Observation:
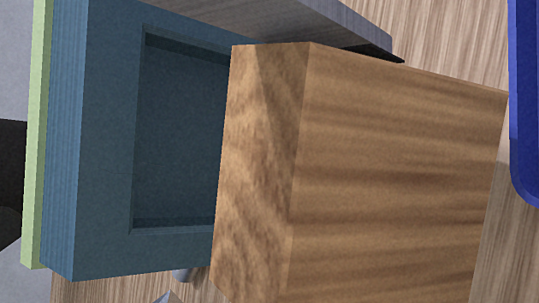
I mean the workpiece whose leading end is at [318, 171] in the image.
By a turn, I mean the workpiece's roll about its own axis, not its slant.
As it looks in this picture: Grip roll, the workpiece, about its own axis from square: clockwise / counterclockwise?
clockwise
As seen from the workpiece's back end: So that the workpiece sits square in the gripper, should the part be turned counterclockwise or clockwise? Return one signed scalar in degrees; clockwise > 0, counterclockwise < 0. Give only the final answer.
-2
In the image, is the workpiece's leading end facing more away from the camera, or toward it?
away
